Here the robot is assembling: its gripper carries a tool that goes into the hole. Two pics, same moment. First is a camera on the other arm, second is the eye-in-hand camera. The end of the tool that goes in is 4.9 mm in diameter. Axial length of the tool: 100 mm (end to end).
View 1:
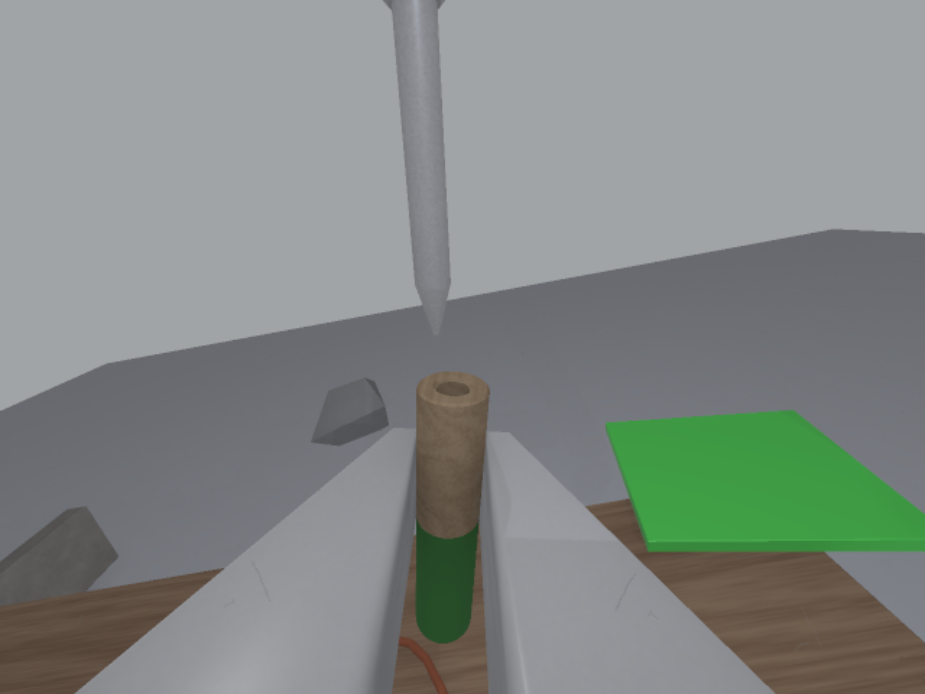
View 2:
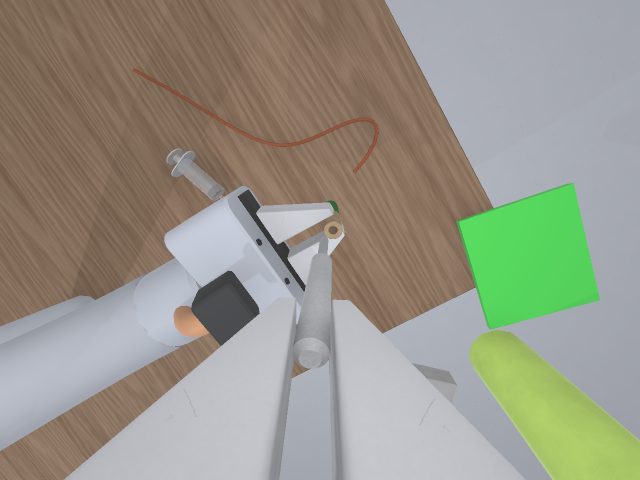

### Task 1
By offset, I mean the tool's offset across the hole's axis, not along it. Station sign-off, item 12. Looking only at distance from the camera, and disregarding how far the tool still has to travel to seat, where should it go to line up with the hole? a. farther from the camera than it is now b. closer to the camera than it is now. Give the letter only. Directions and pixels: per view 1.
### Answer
a
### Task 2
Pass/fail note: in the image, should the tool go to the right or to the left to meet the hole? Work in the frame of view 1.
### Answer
To the right
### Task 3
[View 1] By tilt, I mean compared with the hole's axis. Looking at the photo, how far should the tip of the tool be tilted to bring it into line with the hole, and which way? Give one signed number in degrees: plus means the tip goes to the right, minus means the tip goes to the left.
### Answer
-5°
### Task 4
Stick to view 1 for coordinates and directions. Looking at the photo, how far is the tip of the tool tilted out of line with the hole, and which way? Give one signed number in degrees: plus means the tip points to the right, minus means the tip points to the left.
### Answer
5°
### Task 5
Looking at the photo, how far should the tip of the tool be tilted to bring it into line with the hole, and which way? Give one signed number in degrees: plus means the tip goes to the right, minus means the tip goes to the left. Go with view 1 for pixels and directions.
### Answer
-5°
